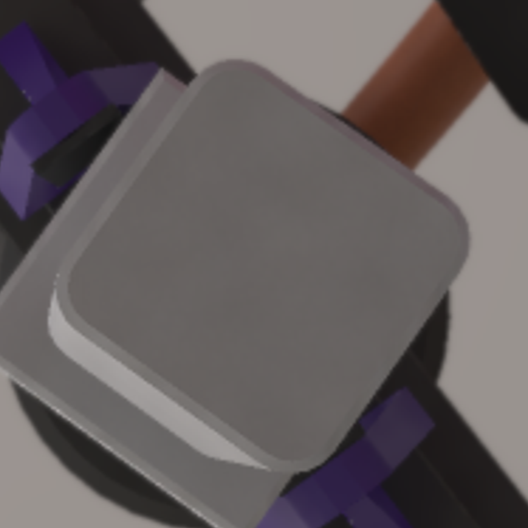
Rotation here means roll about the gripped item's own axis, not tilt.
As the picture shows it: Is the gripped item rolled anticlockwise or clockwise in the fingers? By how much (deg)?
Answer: Anticlockwise, 17°
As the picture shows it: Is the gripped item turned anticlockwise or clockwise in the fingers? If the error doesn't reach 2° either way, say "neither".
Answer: Anticlockwise
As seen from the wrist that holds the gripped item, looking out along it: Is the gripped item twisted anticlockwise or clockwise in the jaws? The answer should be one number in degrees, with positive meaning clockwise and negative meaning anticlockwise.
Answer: +17
